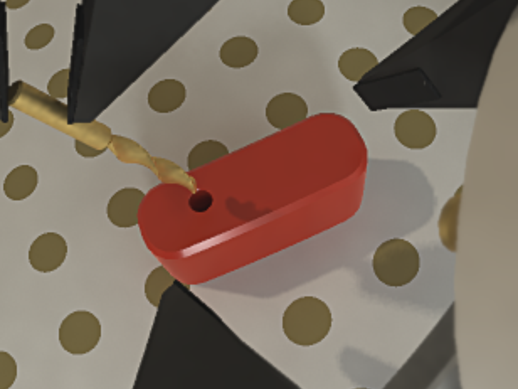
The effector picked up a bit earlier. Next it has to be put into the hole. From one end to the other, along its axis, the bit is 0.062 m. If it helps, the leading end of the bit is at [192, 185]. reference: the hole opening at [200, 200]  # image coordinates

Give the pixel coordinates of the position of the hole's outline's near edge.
[205, 210]
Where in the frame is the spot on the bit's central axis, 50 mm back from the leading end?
[54, 113]
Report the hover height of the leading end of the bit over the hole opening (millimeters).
12.0 mm
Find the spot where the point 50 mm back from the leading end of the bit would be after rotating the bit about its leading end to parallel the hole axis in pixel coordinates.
[141, 87]
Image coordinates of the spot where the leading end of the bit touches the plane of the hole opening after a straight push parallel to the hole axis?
[200, 201]
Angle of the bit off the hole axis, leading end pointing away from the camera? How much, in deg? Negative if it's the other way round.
-12
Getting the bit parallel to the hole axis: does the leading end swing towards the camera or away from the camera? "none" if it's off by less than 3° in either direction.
away
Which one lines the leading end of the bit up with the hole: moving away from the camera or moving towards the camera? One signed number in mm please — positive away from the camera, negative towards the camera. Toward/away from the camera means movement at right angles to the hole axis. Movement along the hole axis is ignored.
0.2
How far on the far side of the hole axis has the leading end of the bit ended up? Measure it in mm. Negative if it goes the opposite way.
-0.2
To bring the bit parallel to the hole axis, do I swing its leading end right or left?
left
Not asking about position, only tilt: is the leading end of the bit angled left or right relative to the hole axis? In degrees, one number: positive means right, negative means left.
24
